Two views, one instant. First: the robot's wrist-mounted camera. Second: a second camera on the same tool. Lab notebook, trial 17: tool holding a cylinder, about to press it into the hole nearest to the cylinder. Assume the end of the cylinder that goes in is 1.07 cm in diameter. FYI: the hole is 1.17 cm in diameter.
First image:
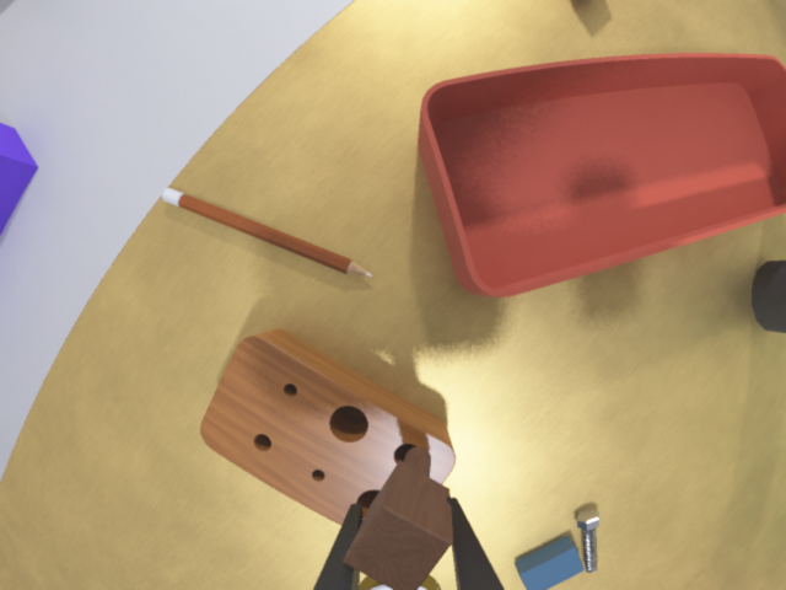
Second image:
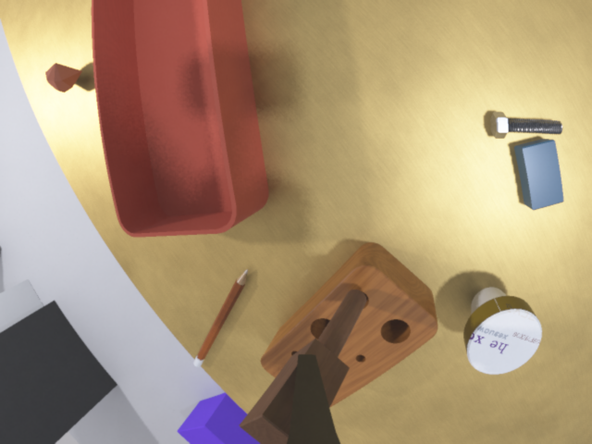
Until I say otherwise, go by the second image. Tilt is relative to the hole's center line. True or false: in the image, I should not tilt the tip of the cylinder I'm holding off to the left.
False
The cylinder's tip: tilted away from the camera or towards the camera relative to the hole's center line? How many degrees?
5.0° towards
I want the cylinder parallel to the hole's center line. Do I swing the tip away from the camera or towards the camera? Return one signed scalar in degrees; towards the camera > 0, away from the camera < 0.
-5.0
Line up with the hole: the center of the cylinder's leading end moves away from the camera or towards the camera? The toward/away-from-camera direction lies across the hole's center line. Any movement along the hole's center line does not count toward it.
away
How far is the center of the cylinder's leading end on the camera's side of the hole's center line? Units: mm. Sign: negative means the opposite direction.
4.5
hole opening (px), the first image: [407, 456]
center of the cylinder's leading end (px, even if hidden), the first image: [418, 458]
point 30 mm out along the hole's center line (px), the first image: [407, 487]
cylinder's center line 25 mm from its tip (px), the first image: [414, 475]
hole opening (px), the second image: [357, 300]
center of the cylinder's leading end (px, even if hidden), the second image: [357, 297]
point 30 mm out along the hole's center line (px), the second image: [348, 334]
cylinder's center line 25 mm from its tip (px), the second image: [340, 326]
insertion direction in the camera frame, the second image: [0.29, -0.29, 0.91]
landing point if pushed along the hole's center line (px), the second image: [358, 292]
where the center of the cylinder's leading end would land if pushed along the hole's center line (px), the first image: [418, 454]
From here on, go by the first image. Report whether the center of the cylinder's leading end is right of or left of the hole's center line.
right
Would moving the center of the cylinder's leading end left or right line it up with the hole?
left
